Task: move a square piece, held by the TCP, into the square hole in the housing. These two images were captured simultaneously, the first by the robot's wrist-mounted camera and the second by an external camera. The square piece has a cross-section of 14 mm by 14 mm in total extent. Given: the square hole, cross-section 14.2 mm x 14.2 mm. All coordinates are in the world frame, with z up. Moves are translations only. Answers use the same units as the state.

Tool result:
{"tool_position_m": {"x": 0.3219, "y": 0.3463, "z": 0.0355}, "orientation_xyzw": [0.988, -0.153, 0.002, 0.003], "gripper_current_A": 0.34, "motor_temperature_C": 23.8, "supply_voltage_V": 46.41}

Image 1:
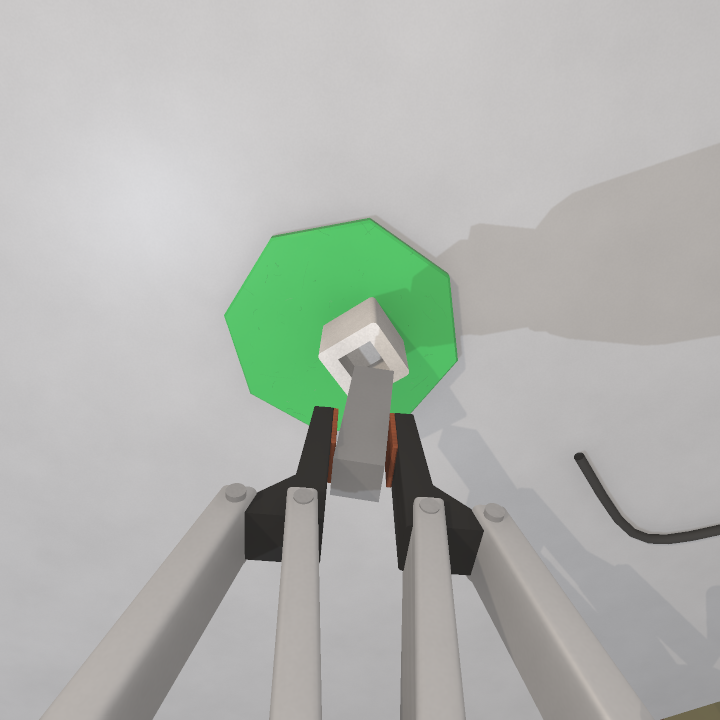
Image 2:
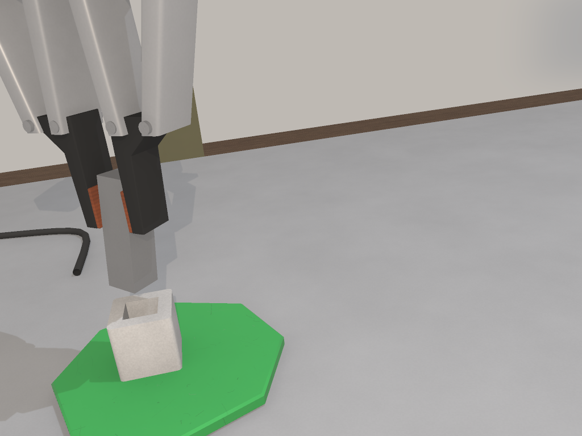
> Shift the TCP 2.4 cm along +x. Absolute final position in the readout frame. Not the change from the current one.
{"x": 0.3459, "y": 0.3463, "z": 0.0355}
